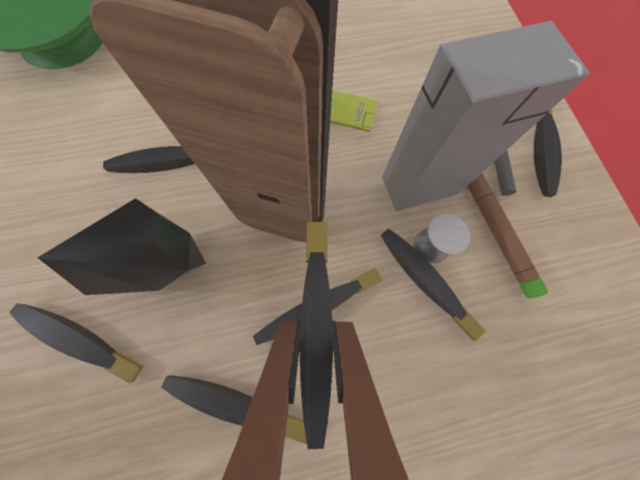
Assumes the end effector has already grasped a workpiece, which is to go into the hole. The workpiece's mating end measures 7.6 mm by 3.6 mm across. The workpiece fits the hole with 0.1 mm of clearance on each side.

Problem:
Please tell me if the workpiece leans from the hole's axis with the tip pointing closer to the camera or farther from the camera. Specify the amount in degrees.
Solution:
Farther, 4 degrees
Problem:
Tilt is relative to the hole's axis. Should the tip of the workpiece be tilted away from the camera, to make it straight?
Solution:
No
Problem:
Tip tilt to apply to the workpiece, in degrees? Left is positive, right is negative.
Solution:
-16°
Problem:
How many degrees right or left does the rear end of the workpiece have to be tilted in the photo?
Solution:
16° left.
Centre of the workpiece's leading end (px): [317, 223]
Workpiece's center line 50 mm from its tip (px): [316, 372]
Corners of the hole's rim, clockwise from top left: [257, 193], [278, 199], [279, 203], [259, 198]
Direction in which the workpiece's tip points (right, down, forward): [0.00, -0.95, 0.31]
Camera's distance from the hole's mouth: 10.5 cm
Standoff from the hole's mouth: 3 mm
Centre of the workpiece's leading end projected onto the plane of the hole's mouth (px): [319, 215]
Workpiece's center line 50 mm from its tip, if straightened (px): [270, 365]
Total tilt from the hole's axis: 17 degrees
